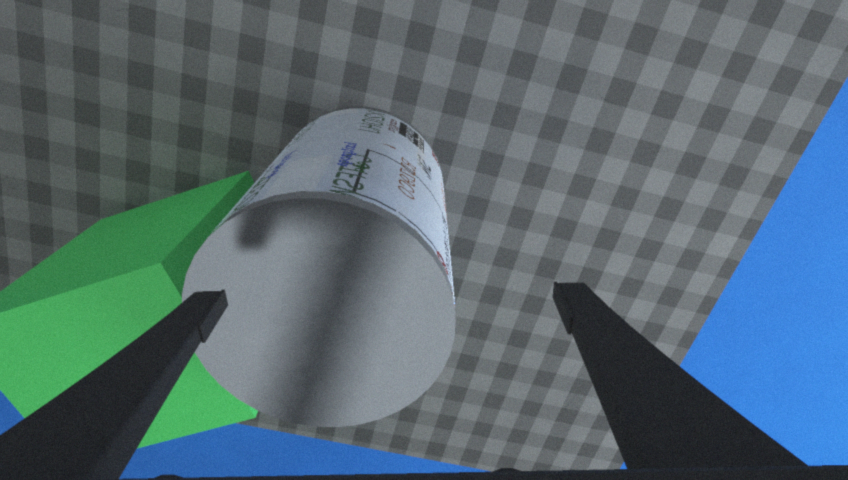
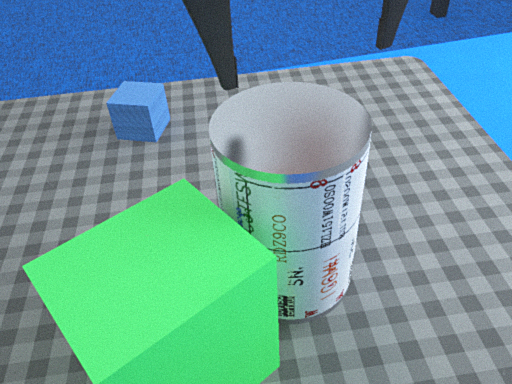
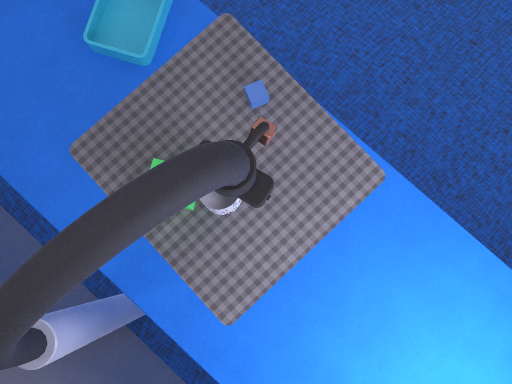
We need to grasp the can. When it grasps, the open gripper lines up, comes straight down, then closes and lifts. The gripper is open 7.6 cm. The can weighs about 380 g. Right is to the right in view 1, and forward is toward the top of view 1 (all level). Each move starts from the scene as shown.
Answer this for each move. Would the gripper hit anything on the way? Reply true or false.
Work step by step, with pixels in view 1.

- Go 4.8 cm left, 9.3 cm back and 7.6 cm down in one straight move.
Path of the gripper's tip: (389, 293) to (295, 384)
Height above the table: 12.4 cm to 4.8 cm
After 2.5 cm, a finger hits the can at (217, 319).
Answer: true

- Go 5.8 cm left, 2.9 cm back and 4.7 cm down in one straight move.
Path of the gripper's tip: (389, 293) to (228, 294)
Height above the table: 12.4 cm to 7.8 cm
After 2.5 cm, a finger hits the can at (182, 304).
Answer: true

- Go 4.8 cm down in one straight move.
Path of the gripper's tip: (389, 293) to (398, 213)
Height above the table: 12.4 cm to 7.6 cm
After 1.5 cm, a finger hits the can at (241, 260).
Answer: true
